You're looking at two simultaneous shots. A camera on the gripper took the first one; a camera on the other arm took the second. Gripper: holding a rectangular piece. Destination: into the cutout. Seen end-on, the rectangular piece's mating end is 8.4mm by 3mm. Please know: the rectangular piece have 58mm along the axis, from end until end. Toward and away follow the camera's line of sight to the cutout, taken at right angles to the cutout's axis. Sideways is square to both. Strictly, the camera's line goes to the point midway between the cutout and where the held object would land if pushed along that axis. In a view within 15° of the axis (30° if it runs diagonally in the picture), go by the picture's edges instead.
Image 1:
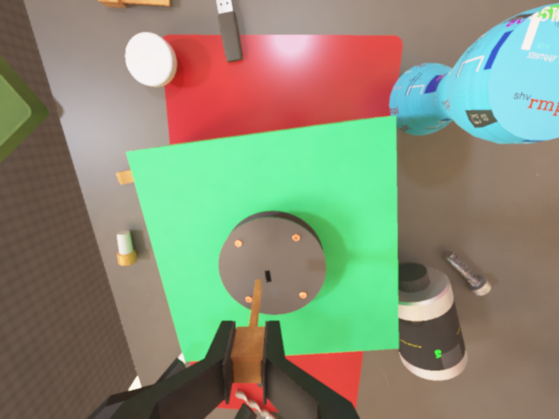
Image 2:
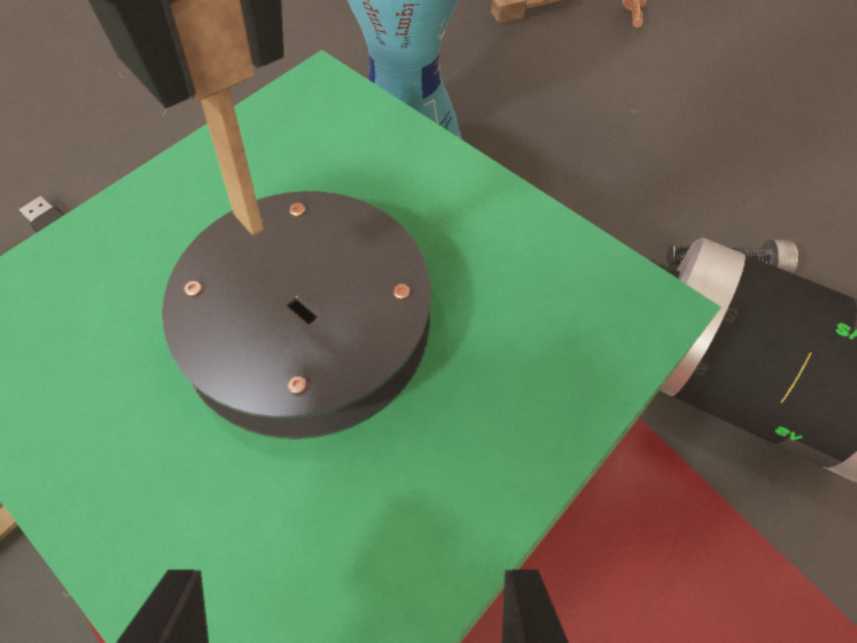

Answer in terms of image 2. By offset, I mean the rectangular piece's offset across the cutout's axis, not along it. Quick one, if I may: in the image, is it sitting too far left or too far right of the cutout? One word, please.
left
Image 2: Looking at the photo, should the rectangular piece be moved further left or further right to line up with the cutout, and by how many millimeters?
Further right, 6.0 mm
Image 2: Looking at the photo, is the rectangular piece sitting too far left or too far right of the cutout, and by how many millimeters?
Too far left, 6.0 mm
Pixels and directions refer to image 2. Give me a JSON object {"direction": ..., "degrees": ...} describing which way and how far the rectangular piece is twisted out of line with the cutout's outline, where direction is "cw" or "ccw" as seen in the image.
{"direction": "cw", "degrees": 7}
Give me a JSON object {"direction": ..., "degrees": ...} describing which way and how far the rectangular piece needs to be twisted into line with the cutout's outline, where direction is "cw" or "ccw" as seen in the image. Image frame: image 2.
{"direction": "ccw", "degrees": 7}
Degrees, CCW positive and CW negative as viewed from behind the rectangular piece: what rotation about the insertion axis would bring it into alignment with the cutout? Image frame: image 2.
7°
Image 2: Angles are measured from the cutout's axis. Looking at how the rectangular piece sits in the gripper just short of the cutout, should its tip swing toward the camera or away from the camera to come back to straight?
Its tip should swing 2° away from the camera.
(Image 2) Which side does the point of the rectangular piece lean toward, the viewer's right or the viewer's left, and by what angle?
The viewer's left, 3°
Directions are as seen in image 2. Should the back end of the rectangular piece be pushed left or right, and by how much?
Left, 3°
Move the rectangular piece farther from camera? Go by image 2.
No
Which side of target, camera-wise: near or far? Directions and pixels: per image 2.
Far.
